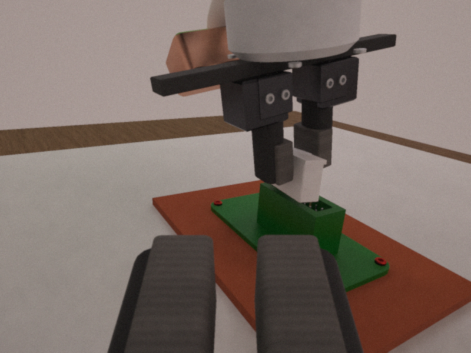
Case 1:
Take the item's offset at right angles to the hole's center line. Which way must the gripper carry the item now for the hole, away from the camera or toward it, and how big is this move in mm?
Away from the camera, 5 mm.

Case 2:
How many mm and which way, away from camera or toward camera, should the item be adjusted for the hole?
5 mm away from the camera.

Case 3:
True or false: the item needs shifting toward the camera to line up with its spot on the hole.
False

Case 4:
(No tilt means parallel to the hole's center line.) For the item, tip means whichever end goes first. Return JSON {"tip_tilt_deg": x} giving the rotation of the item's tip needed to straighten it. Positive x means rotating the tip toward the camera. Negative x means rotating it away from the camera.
{"tip_tilt_deg": -5}

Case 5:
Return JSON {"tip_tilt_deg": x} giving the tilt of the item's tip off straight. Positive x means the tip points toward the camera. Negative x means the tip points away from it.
{"tip_tilt_deg": 5}

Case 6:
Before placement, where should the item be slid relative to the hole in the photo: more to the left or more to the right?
It should be slid more to the right.

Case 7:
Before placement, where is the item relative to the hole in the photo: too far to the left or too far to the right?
It's too far to the left.
